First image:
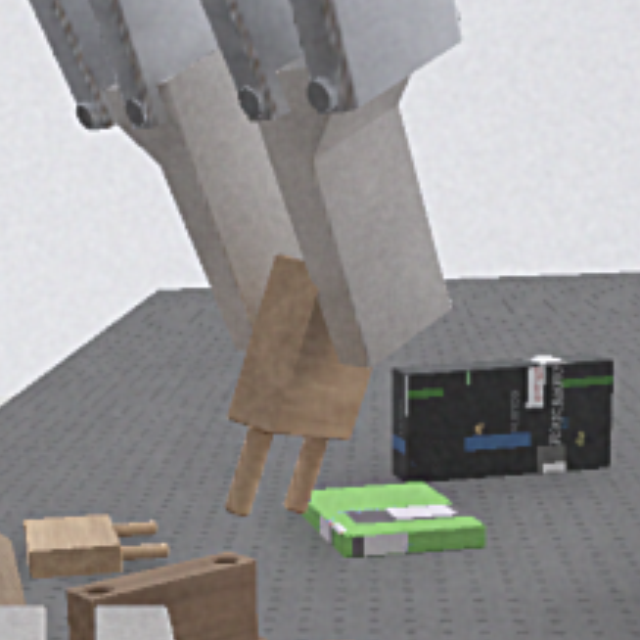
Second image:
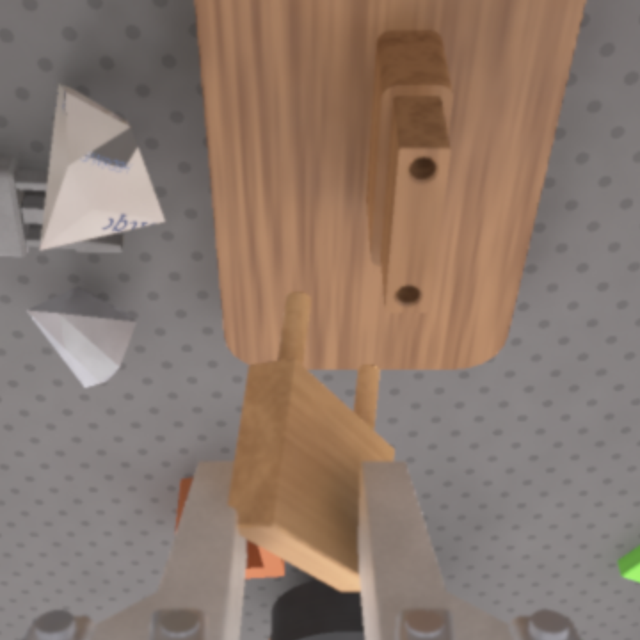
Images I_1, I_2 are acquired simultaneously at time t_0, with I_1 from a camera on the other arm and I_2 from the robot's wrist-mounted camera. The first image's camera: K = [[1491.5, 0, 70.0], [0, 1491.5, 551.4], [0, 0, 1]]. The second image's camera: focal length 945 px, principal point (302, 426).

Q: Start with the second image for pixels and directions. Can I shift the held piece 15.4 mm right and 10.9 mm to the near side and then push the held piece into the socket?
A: Not yet. Tilt the held piece's rear end 9° right and 17° to the near side, pivoting on its leading end. Roll it 28° clockwise, as seen from its rear end. Then make that move, and guide it straight in.
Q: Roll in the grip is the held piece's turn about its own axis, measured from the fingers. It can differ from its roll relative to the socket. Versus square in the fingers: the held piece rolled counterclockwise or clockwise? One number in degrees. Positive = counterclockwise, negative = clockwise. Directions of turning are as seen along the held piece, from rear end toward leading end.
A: +29
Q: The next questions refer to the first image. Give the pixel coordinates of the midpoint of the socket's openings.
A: (163, 574)
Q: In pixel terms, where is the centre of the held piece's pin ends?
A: (266, 512)
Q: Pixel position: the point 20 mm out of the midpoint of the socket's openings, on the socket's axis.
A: (159, 466)
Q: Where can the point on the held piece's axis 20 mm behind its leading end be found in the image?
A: (300, 402)
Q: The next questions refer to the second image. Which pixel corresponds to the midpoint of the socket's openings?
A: (415, 237)
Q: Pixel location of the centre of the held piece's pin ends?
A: (336, 334)
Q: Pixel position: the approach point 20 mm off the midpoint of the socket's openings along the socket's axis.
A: (424, 313)
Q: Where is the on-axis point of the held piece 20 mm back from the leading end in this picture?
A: (324, 435)
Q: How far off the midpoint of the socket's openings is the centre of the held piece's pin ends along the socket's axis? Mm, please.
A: 11.8 mm
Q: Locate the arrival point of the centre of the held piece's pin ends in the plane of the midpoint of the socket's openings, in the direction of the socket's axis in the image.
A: (335, 290)
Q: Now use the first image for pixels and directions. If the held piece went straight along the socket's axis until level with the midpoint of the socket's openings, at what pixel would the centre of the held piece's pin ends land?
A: (267, 577)
